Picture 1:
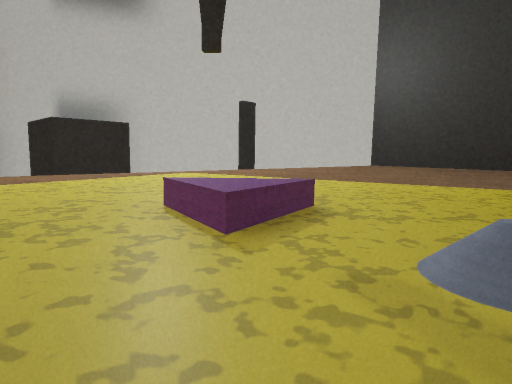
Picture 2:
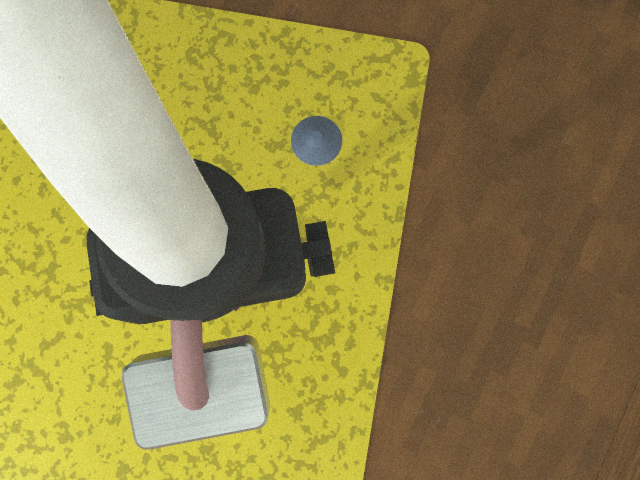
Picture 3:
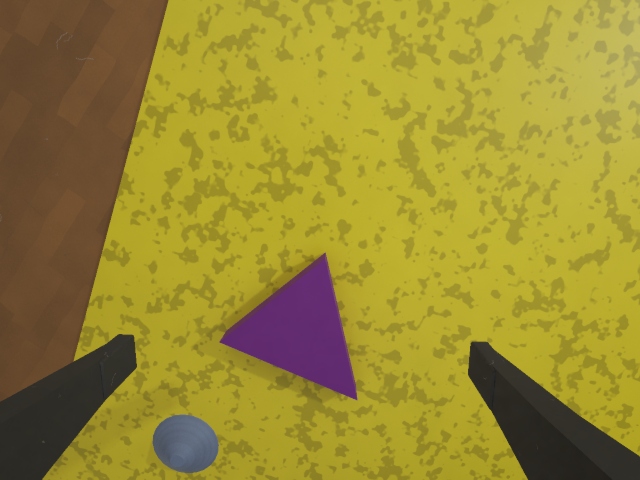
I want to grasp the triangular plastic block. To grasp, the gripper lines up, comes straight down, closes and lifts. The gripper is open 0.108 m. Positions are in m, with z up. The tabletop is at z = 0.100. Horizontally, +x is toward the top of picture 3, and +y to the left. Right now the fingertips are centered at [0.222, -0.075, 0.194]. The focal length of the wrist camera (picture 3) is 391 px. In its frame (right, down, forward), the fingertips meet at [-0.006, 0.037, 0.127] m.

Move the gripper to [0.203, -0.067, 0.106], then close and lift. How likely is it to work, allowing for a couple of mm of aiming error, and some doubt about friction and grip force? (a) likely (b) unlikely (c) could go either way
c

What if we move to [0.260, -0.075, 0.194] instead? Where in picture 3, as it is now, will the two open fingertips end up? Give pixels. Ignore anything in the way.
[125, 238] and [477, 243]

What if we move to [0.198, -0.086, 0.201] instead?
[166, 433] and [506, 442]
